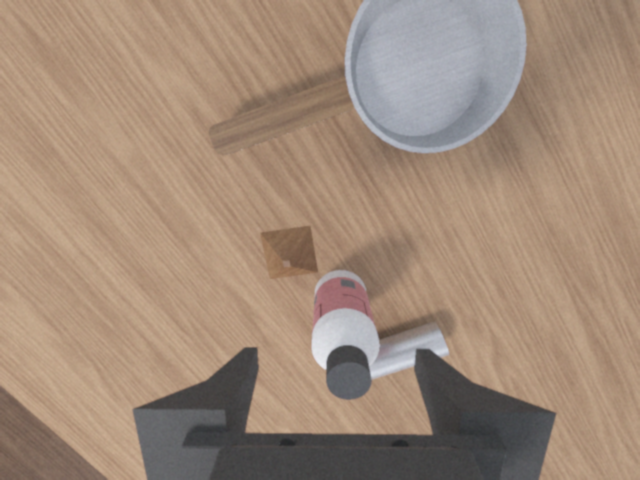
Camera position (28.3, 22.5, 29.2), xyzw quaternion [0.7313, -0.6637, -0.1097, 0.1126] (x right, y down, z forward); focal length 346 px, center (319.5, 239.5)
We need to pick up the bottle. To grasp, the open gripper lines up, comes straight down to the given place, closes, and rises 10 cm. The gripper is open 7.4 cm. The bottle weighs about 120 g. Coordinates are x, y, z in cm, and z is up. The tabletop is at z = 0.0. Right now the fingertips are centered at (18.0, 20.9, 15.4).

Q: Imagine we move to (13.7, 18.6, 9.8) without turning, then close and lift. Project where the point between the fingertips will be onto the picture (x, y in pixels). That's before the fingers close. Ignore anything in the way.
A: (360, 362)

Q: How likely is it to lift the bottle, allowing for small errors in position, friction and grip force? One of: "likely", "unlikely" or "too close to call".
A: likely
